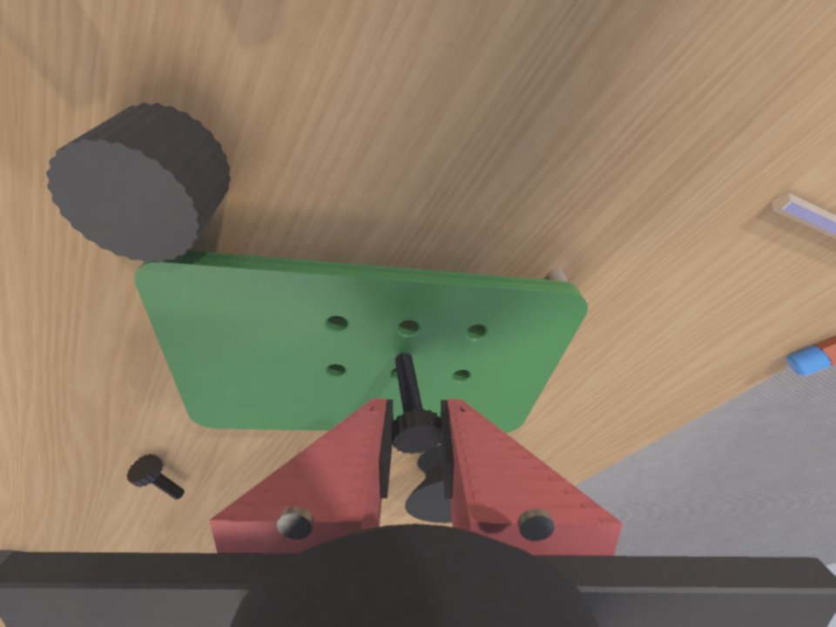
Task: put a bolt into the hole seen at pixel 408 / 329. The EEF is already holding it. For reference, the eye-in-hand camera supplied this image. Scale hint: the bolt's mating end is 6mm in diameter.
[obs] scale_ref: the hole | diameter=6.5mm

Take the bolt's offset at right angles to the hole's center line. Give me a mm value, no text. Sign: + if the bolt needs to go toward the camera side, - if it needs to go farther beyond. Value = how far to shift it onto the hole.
11.3
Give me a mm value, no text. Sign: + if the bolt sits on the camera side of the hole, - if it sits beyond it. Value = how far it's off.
-11.3
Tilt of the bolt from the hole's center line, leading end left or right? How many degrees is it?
left, 5 deg
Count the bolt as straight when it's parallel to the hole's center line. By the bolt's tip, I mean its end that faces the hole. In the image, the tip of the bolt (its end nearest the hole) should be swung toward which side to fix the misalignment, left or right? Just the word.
right
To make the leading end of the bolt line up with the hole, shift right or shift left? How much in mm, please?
right, 2.4 mm
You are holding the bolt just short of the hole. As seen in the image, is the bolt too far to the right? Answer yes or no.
No
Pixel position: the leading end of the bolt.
(403, 358)
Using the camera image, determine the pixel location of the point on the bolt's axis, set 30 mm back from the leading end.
(418, 438)
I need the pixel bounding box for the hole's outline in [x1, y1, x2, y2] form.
[398, 321, 419, 336]
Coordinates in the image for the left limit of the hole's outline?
(398, 329)
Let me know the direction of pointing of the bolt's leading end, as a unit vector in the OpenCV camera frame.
[-0.16, -0.65, 0.74]
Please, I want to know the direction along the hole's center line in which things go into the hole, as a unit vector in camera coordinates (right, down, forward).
[-0.07, -0.67, 0.74]
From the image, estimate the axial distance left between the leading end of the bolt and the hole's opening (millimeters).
2.1 mm
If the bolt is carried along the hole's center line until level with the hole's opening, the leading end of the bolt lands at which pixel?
(403, 353)
